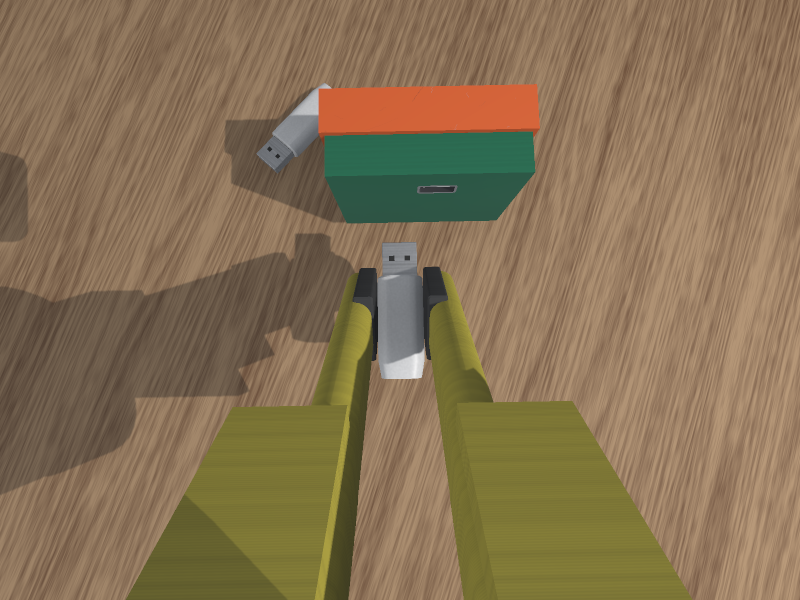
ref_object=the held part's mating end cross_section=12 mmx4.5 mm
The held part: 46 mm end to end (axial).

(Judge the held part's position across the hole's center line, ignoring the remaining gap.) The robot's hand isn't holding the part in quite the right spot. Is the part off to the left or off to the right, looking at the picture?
It's off to the left.
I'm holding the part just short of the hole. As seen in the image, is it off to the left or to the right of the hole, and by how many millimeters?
To the left, 13.8 mm
